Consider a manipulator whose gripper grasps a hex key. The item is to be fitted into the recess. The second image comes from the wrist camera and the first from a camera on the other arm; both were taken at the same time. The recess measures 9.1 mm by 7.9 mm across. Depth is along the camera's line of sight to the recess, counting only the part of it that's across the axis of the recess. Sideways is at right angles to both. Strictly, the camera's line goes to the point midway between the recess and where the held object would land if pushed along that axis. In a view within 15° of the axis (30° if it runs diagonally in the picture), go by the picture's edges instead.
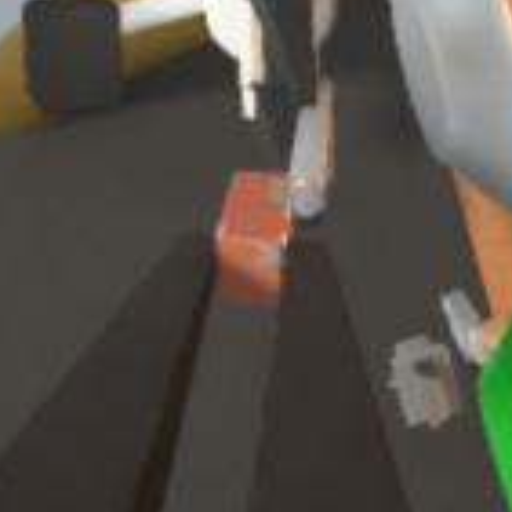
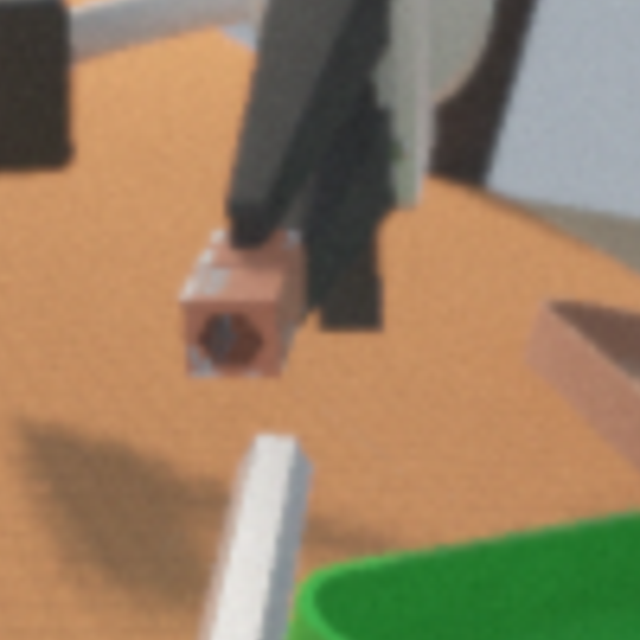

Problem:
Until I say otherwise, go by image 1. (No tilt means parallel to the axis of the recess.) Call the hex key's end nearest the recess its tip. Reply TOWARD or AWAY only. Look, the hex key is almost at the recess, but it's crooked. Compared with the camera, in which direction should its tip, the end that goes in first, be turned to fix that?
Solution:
AWAY
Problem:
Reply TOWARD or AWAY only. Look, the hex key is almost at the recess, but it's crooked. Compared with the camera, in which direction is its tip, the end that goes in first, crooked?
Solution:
TOWARD
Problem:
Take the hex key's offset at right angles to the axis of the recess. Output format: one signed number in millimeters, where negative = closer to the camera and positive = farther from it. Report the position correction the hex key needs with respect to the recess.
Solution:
-8
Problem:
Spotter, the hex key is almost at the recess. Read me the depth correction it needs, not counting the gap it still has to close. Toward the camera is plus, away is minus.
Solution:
+8 mm
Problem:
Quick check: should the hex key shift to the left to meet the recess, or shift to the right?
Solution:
It should shift to the left.
